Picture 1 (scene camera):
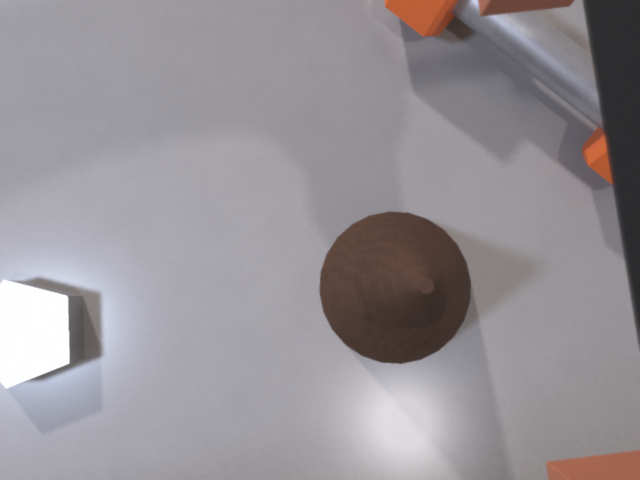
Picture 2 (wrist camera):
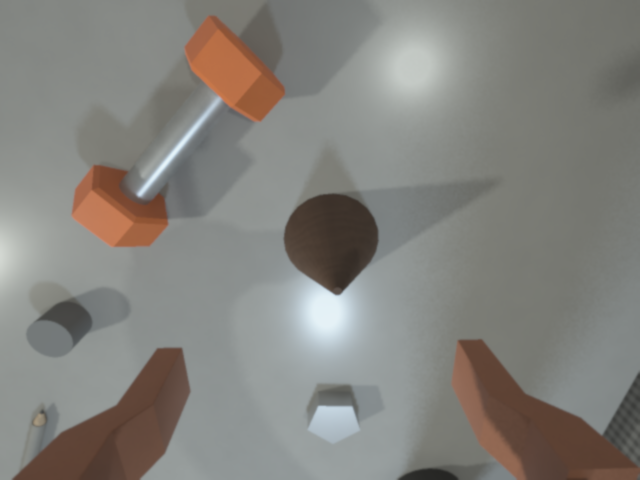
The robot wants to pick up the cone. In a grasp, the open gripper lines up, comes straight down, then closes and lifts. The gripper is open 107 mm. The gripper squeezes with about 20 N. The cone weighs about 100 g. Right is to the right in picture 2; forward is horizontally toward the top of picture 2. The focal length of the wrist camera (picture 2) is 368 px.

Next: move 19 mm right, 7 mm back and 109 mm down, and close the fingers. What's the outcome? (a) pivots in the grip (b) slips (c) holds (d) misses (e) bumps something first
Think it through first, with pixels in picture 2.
Open fingertips: [267, 266] and [424, 262]
Their height above the table: 69 mm
Way in: clear.
The fingers overlap it by 21 mm from their tips.
Width at the pads: 23 mm
Once gripped, the pads press on it about 25° from head-on.
Weight: about 100 g
Center of mass: [332, 250], 4 mm horizontally from the middle of where it's gripped
The pads can hold that.
Answer: c

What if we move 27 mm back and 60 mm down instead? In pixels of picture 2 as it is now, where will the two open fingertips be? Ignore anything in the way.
[226, 334] and [411, 329]
